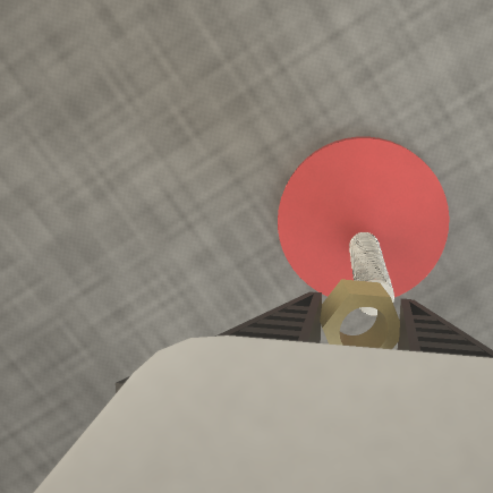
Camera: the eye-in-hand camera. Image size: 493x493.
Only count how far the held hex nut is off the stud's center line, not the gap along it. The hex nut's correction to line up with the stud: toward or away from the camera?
Away

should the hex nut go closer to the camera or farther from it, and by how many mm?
farther from the camera, 1.1 mm

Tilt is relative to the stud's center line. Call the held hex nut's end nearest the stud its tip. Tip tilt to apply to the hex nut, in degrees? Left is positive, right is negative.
-10.7°

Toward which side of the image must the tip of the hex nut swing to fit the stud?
Right
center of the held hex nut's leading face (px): x=355, y=313
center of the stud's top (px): x=375, y=298
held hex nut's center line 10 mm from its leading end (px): x=364, y=330
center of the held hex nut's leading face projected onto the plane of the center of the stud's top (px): x=353, y=298
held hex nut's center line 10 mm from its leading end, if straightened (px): x=357, y=332
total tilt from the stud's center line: 10.8°
